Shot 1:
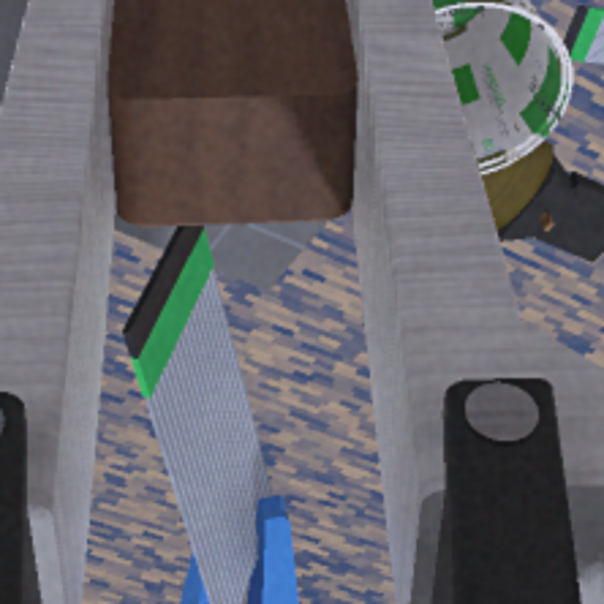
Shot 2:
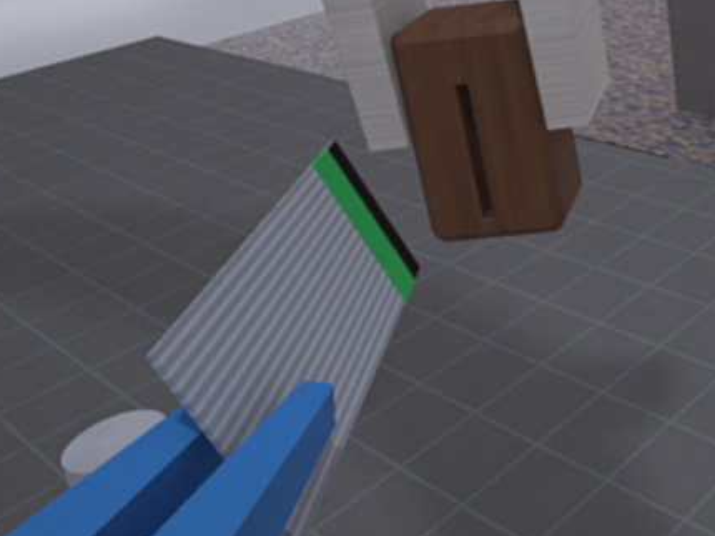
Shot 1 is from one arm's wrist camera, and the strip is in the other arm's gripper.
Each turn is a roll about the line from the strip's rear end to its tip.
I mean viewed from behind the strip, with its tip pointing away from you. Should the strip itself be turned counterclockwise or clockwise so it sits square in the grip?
Clockwise
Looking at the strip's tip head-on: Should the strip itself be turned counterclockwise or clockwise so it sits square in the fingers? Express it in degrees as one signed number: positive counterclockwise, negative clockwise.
32
